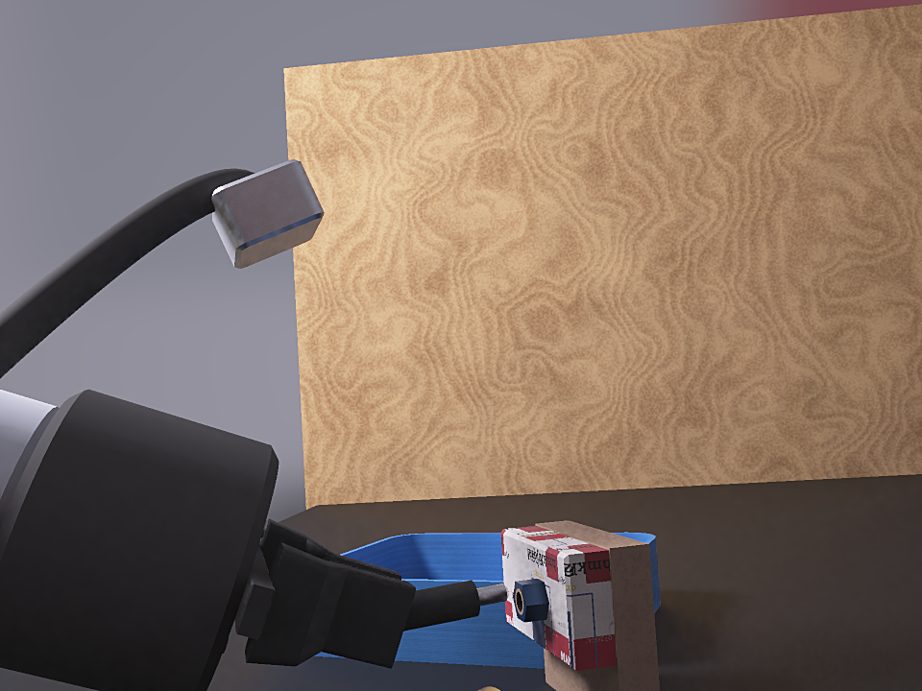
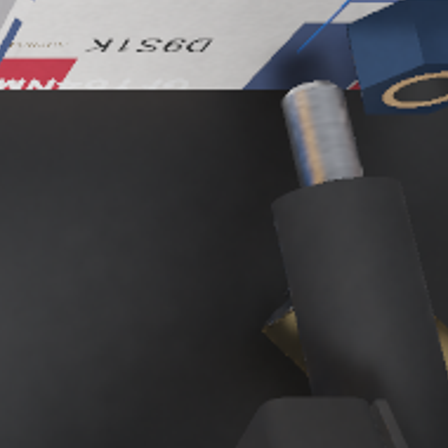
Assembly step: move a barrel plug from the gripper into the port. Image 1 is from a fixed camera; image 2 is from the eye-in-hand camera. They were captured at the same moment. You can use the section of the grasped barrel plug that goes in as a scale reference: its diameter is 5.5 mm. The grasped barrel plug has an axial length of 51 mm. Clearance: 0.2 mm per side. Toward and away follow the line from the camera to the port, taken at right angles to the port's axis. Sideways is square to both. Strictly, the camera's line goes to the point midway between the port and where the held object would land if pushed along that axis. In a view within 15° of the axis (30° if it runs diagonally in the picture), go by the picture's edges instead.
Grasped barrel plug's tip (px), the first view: [506, 591]
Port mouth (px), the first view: [519, 601]
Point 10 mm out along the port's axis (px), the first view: [488, 605]
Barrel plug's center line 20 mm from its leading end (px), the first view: [446, 603]
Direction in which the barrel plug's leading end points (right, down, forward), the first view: [0.94, -0.10, 0.32]
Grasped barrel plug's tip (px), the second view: [310, 89]
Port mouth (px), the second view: [426, 89]
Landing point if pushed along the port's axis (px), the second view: [309, 86]
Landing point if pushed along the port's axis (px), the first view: [507, 591]

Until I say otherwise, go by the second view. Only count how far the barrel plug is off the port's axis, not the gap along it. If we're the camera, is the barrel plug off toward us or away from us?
toward us

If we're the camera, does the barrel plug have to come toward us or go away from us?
away from us

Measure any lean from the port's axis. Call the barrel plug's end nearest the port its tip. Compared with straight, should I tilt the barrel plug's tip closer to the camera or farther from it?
Farther from the camera.
